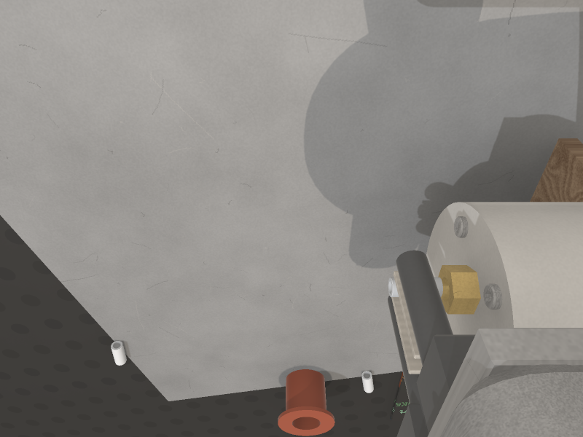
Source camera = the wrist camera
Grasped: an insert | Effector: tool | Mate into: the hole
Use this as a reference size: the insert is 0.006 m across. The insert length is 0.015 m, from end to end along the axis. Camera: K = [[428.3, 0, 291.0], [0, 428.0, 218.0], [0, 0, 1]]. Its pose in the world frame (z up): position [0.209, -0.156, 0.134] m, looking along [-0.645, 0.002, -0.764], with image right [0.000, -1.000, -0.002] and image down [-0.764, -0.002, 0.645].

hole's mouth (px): (444,289)
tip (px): (439,287)
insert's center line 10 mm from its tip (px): (406,287)
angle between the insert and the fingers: 90 deg
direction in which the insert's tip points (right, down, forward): [1.00, 0.00, 0.00]
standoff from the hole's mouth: 1.6 mm
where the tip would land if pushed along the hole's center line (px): (444,287)
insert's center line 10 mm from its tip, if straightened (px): (406,287)
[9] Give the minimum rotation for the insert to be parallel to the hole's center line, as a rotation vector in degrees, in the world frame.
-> [0, 0, 0]
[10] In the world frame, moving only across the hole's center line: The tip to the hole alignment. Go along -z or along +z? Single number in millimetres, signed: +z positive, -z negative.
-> 0.5
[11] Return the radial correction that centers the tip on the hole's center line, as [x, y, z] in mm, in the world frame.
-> [-0.4, 0.0, 0.5]
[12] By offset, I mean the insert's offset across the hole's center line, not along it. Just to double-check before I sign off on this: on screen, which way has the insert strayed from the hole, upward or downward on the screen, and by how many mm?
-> Upward, 0.6 mm
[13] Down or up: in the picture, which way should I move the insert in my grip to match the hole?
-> down
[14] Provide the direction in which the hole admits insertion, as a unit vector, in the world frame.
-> [0.00, -1.00, 0.00]
